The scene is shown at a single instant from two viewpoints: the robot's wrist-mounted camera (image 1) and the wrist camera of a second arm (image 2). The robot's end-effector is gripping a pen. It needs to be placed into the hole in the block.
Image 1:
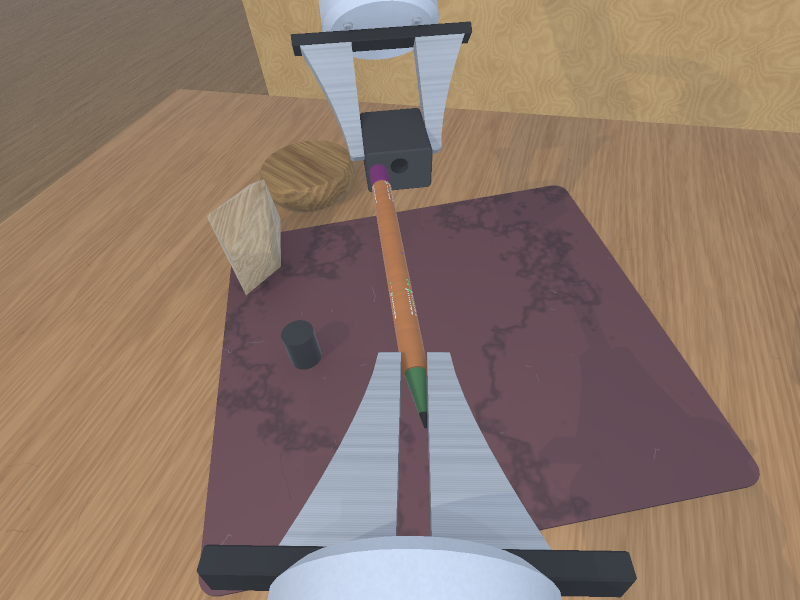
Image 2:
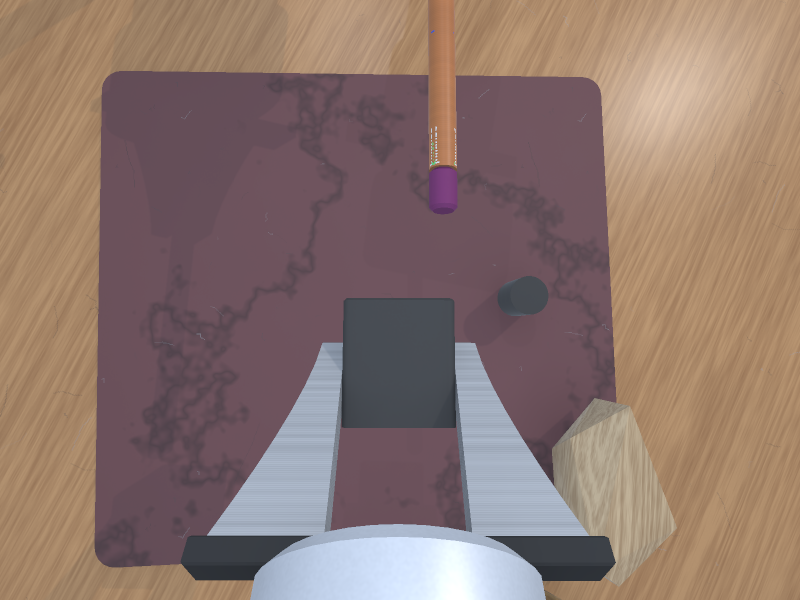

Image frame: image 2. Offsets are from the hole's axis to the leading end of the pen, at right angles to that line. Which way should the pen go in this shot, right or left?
It should go left.
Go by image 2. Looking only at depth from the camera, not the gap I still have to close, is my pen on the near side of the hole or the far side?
It's on the near side.
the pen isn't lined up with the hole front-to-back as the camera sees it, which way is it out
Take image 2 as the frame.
forward, toward the camera
